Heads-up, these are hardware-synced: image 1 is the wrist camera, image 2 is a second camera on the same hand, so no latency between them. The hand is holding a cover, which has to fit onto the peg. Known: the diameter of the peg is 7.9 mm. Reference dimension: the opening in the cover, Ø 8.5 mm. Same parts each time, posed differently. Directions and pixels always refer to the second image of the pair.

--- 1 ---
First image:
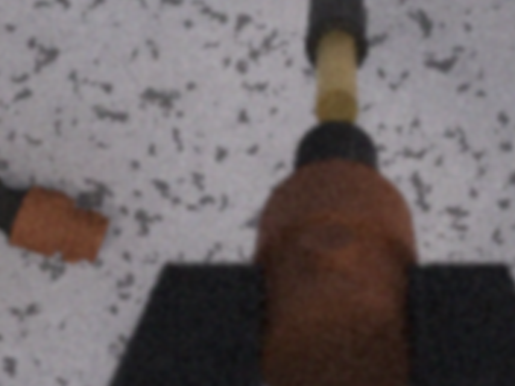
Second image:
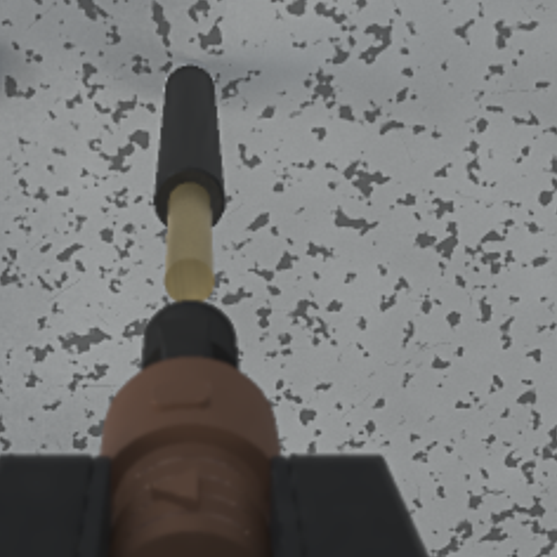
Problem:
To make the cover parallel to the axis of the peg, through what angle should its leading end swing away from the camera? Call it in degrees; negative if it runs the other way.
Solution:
0

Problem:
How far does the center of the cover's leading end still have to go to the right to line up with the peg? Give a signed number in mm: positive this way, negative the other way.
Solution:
-0.1

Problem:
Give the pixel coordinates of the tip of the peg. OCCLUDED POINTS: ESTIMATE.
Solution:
(189, 281)

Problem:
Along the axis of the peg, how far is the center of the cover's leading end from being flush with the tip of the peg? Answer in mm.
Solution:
20.7 mm

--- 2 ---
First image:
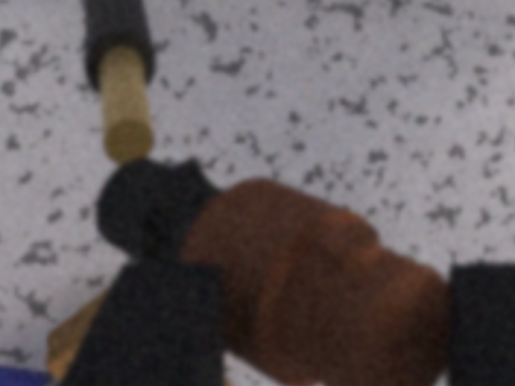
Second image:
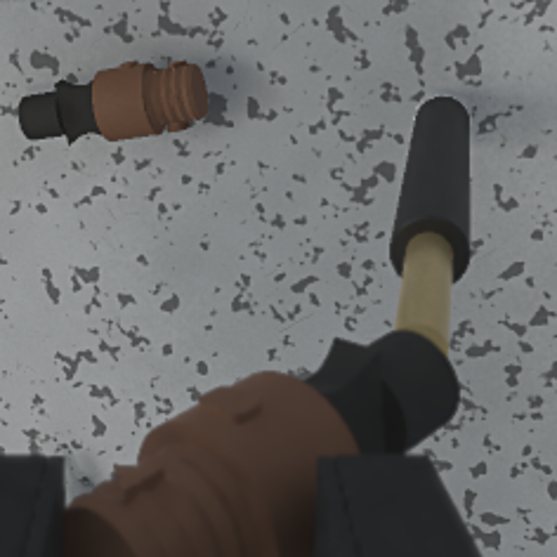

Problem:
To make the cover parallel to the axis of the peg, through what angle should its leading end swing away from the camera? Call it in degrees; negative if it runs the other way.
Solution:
4

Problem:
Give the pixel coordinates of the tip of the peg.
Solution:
(419, 350)

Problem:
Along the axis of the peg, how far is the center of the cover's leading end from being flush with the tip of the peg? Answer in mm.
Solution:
14.3 mm

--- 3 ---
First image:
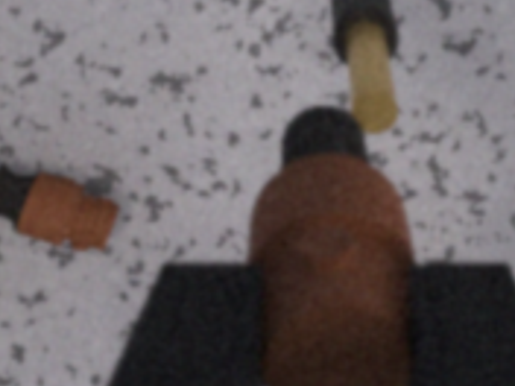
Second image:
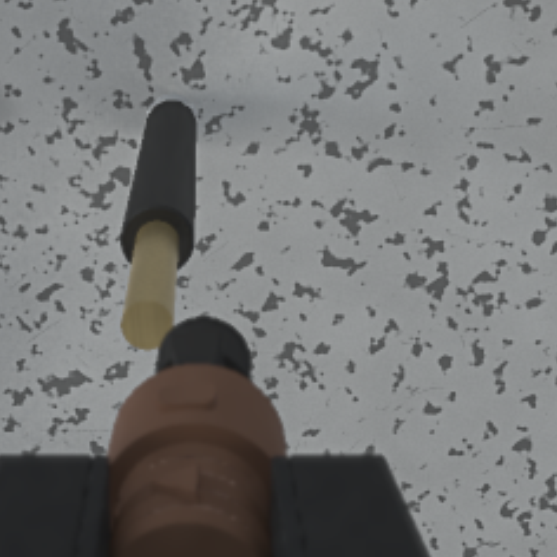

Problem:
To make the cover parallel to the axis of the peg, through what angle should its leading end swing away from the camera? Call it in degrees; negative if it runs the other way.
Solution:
-1

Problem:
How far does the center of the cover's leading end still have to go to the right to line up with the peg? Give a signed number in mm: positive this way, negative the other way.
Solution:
-8.4

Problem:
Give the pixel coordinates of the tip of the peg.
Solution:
(147, 325)

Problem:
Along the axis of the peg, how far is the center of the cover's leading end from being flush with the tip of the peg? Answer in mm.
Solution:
11.8 mm

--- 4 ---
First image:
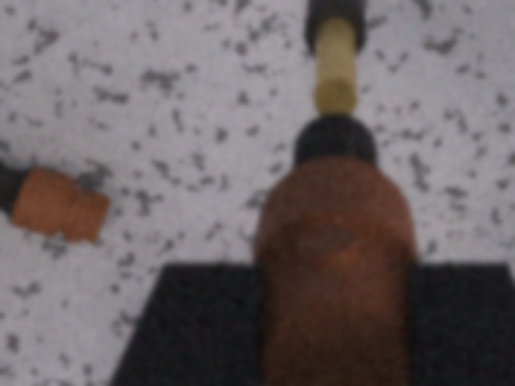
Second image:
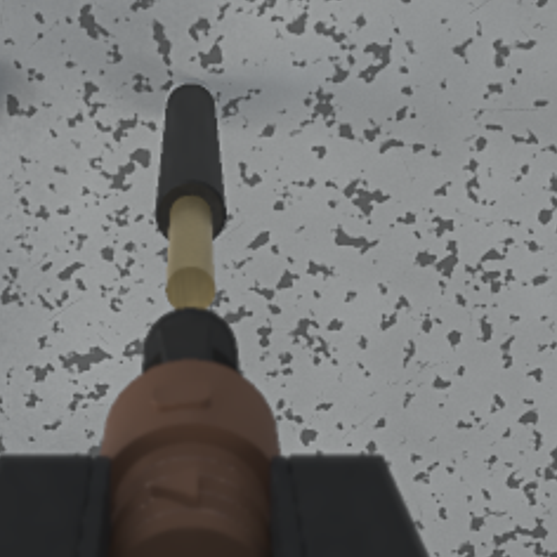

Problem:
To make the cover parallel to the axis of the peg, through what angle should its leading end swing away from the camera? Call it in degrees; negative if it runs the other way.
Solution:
0

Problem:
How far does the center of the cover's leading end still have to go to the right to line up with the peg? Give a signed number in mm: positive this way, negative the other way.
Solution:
0.0

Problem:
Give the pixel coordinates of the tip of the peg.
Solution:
(190, 290)

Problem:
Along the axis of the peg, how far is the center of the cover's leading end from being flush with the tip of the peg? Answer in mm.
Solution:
21.4 mm
